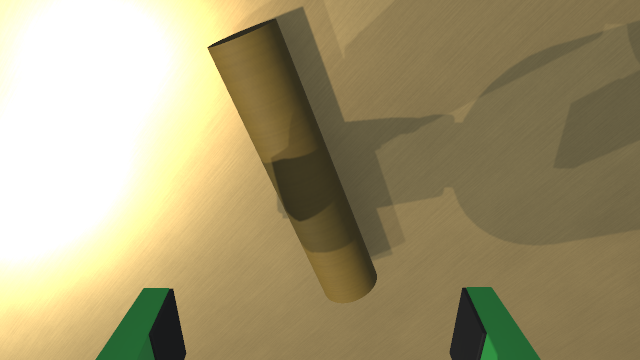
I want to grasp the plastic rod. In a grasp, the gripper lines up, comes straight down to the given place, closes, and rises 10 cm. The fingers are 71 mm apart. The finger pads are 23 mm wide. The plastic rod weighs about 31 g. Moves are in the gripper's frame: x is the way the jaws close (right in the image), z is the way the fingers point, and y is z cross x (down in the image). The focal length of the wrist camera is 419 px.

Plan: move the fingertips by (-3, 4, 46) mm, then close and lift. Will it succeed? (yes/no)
yes

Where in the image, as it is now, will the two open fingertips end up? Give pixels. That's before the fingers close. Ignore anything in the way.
(210, 235) and (408, 234)

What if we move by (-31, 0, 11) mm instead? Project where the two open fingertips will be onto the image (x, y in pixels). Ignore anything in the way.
(83, 292) and (335, 291)

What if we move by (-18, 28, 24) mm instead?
(160, 330) and (370, 329)

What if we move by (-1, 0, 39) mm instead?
(212, 235) and (419, 234)
